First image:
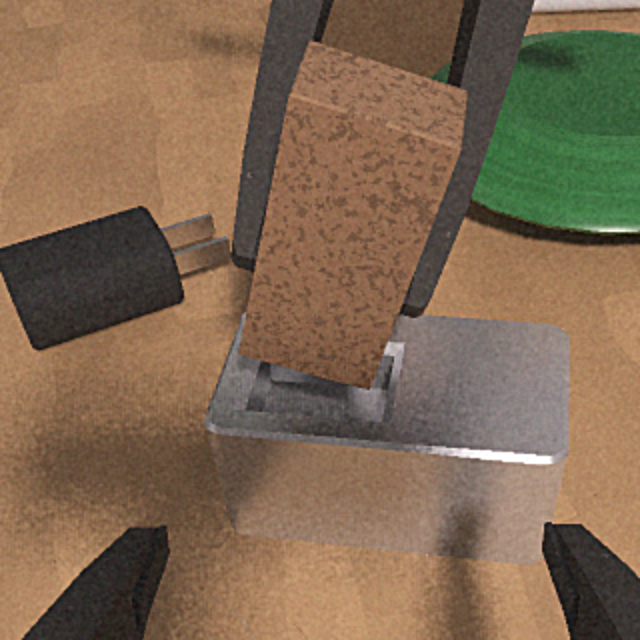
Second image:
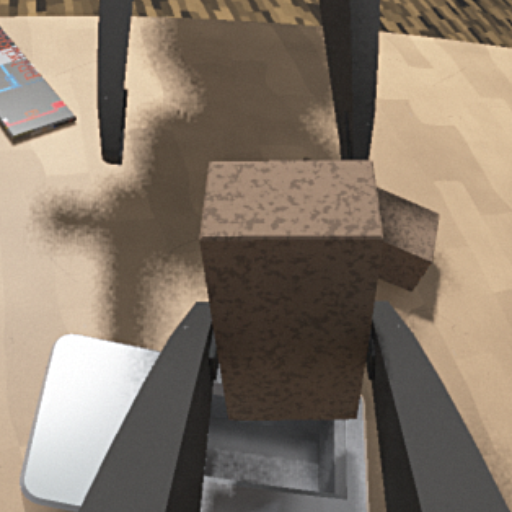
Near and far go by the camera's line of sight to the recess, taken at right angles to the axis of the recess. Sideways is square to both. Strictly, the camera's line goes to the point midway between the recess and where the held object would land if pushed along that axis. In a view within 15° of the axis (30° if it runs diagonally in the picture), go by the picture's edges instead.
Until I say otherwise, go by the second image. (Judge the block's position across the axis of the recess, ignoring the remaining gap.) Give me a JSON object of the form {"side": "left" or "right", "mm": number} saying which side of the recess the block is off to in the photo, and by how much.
{"side": "left", "mm": 3}
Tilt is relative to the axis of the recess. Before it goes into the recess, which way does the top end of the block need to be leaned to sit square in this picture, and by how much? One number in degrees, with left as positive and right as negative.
-15.0°
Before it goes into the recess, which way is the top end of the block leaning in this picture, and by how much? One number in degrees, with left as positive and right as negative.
15.0°
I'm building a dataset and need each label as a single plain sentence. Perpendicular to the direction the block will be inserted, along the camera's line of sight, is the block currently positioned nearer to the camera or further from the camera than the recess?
It is positioned further from the camera.
